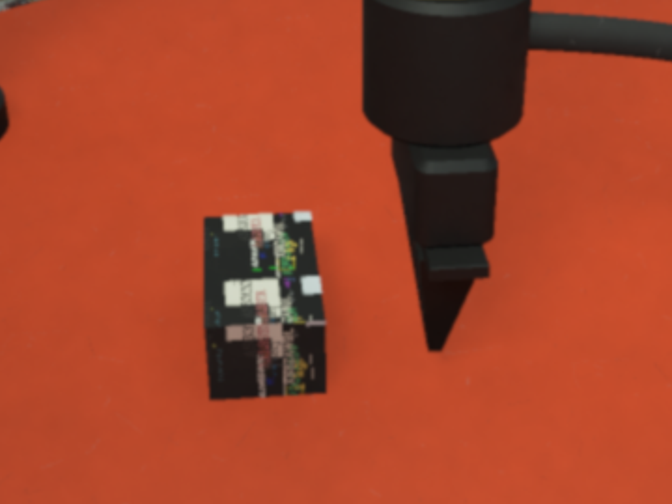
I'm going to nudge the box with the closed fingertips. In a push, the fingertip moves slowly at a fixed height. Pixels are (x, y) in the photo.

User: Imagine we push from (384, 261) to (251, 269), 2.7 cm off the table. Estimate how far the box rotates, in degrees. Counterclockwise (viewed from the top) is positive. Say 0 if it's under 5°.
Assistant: 18
